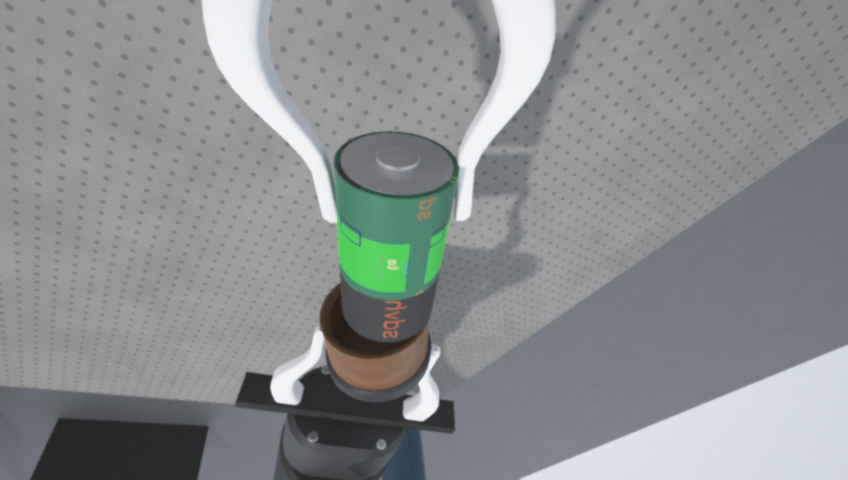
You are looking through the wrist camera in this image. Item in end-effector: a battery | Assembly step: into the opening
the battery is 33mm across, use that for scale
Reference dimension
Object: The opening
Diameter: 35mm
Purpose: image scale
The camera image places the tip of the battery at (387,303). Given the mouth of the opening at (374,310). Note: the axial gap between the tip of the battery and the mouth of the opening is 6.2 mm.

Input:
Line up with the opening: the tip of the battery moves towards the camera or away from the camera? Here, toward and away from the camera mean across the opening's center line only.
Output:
Away
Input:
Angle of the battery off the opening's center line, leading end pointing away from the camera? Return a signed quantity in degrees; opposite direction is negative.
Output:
+1.0
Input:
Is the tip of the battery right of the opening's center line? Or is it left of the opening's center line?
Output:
Right
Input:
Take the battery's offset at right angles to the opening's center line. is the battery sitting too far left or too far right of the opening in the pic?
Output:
too far right
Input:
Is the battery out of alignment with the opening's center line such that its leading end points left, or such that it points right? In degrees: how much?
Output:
Left, 5.2°
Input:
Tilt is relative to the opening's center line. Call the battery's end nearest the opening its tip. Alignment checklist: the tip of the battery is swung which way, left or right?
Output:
left
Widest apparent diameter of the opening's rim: 93 px
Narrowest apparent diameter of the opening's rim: 73 px
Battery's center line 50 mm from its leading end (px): (395,194)
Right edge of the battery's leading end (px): (431,301)
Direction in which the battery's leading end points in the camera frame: [-0.11, 0.73, 0.68]
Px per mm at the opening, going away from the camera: 2.1
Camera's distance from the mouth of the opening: 15.4 cm
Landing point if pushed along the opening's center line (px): (388,314)
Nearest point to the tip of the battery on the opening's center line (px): (373,299)
